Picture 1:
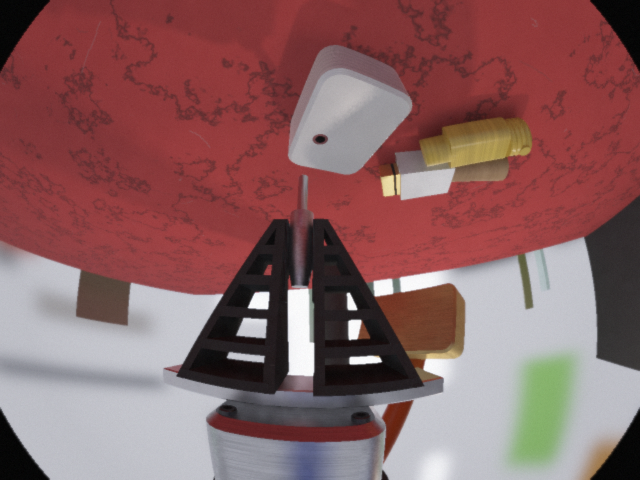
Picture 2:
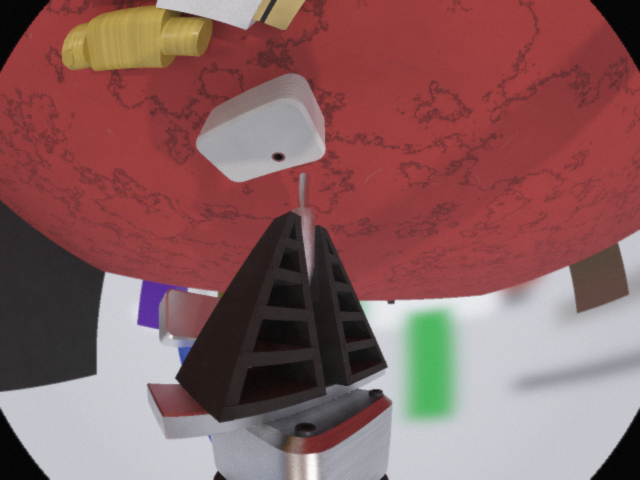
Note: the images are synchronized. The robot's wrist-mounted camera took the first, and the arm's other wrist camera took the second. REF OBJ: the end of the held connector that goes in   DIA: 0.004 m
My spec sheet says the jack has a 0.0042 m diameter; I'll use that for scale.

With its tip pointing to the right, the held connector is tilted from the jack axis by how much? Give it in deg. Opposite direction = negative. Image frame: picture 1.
1

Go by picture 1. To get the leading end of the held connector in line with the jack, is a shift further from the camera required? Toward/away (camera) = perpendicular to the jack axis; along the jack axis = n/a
No

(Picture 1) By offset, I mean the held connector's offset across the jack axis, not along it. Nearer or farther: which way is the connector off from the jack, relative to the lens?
Farther

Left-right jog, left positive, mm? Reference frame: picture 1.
-7.0 mm

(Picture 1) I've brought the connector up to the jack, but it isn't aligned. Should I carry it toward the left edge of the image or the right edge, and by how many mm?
The right edge, 7.0 mm
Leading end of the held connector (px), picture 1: (303, 176)
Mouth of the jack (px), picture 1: (320, 139)
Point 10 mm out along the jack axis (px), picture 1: (320, 157)
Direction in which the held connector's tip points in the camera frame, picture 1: [0.00, -0.93, 0.36]
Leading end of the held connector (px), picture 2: (304, 174)
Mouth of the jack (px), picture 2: (278, 157)
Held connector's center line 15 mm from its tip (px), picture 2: (303, 206)
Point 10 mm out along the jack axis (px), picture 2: (276, 173)
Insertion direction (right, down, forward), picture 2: [0.00, -0.92, 0.39]
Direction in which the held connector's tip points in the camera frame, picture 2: [0.00, -0.93, 0.36]
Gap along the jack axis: 11.8 mm
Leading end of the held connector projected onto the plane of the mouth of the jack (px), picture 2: (305, 154)
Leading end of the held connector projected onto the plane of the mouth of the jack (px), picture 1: (304, 155)
